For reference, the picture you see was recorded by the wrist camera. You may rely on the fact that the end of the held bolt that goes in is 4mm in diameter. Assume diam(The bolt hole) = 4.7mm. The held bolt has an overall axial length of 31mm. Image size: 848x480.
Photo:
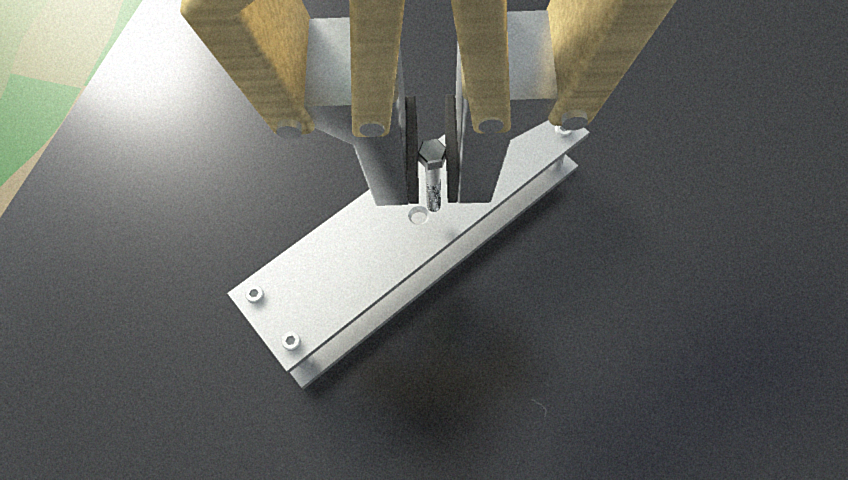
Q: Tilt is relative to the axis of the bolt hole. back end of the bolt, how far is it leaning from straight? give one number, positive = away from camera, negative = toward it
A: -3.1°
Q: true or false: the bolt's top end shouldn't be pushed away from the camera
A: false
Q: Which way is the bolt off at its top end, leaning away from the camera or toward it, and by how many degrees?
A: Toward the camera, 3.1°
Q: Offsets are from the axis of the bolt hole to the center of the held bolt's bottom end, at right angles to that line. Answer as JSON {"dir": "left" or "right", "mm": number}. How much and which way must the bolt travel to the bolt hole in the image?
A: {"dir": "left", "mm": 4}
